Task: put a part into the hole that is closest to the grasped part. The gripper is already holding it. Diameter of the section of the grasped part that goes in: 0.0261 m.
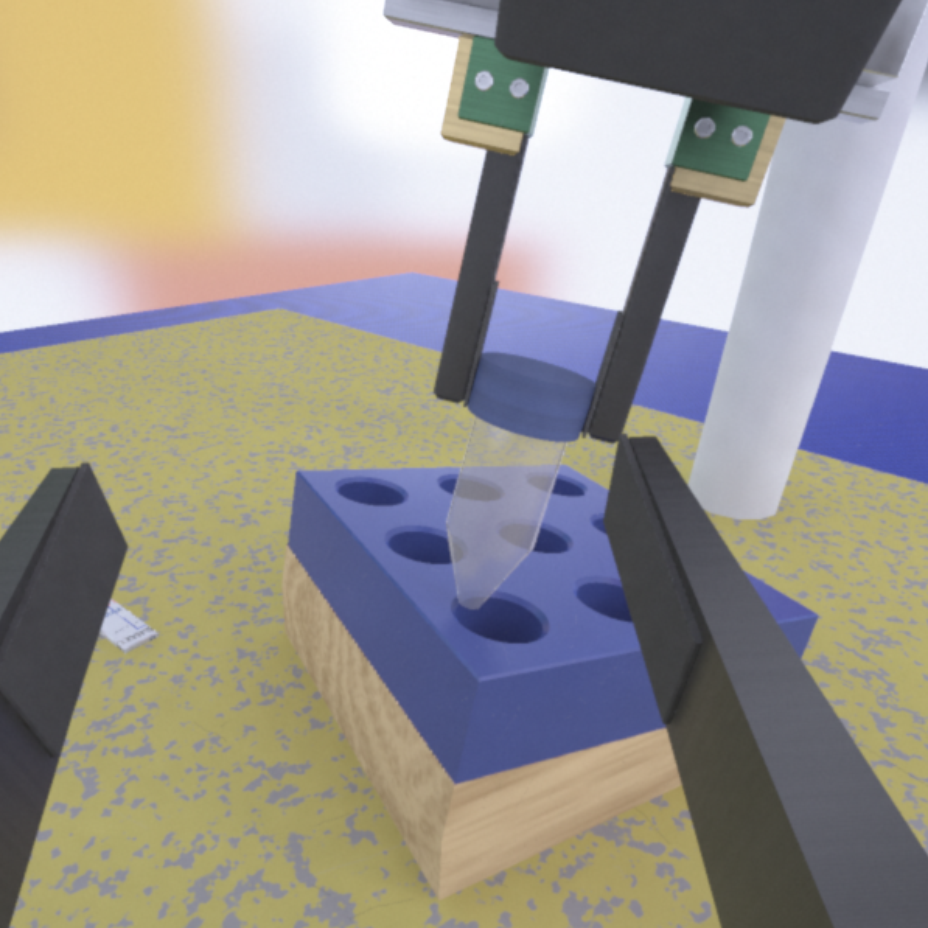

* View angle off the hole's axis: 61 degrees
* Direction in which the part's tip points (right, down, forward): [-0.23, 0.91, 0.34]
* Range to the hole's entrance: 22.5 cm
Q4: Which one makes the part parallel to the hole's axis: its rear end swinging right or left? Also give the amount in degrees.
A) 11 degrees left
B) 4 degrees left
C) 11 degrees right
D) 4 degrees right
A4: B
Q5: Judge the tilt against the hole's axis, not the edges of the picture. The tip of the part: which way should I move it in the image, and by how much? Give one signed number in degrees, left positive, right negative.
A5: -4°
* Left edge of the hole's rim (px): [456, 604]
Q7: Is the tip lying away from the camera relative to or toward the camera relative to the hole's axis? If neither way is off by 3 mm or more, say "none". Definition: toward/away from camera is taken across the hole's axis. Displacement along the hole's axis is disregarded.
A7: none
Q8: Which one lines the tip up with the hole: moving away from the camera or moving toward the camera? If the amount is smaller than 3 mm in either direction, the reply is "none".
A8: none
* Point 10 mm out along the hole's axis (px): [507, 585]
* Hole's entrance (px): [500, 615]
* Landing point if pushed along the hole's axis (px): [468, 606]
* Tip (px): [469, 603]
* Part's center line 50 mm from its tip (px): [515, 448]
